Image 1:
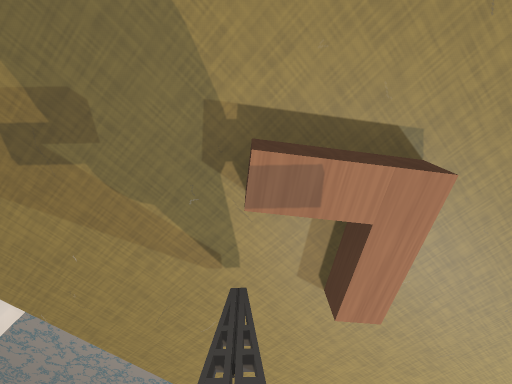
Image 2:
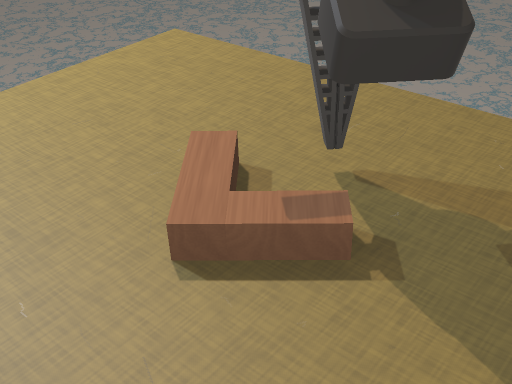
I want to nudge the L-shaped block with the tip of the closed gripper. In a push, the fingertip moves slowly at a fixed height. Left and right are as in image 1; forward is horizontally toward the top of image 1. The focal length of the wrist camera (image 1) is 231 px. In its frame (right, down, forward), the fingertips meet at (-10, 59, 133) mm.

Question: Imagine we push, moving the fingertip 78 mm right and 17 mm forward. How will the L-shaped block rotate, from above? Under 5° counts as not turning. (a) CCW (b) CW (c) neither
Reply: a

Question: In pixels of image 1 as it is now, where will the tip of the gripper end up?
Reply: (379, 270)

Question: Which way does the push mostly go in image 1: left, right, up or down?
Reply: right

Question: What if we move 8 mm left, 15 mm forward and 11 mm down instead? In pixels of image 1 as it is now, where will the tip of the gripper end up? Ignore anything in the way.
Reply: (225, 260)

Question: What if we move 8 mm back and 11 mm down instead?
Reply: (240, 289)

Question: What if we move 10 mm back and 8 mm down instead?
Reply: (240, 294)
